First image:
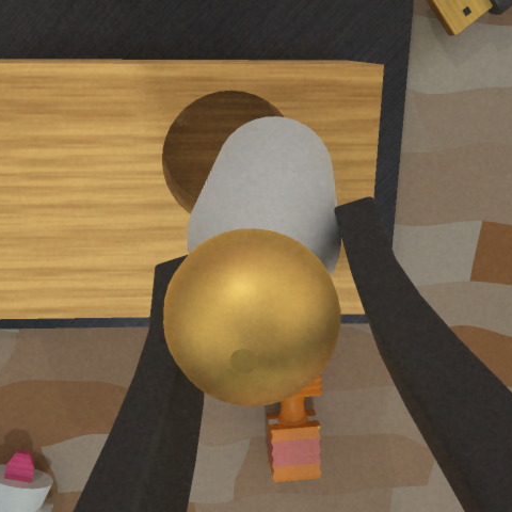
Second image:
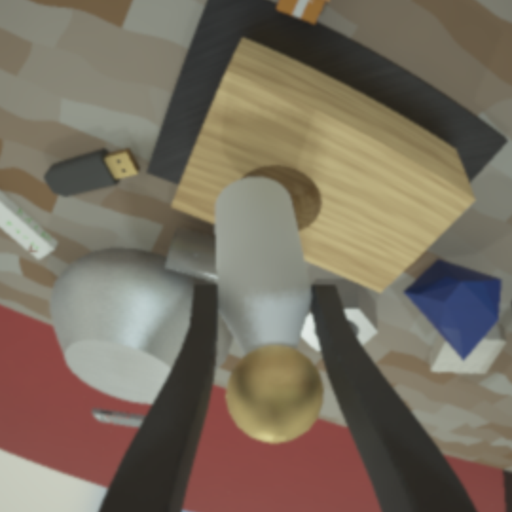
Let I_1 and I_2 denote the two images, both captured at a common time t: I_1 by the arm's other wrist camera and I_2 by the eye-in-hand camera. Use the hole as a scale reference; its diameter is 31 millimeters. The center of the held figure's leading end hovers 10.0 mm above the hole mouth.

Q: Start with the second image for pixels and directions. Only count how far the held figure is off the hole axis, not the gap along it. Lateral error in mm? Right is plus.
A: -8 mm

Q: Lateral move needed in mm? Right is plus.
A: 8 mm

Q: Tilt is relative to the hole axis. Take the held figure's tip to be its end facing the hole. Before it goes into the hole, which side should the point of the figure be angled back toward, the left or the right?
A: It should be angled back toward the right.

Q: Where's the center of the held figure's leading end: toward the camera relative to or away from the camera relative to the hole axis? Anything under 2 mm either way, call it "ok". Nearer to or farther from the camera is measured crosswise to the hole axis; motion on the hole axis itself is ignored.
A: Toward

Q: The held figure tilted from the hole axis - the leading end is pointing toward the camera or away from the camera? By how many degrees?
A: Away, 2 degrees

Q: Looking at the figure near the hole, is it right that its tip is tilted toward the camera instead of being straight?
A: No
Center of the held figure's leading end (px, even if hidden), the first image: [273, 174]
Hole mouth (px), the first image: [230, 160]
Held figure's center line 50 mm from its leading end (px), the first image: [259, 264]
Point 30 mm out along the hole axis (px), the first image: [243, 186]
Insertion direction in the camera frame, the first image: [-0.05, -0.30, 0.95]
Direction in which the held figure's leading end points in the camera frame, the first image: [0.13, -0.38, 0.91]
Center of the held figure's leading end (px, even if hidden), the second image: [253, 207]
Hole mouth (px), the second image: [277, 201]
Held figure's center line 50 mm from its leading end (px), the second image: [268, 333]
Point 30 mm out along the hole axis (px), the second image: [269, 263]
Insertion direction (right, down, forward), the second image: [0.16, -0.78, 0.61]
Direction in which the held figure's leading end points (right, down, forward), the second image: [-0.04, -0.78, 0.63]
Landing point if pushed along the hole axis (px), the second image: [257, 189]
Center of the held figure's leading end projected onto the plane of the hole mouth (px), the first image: [267, 166]
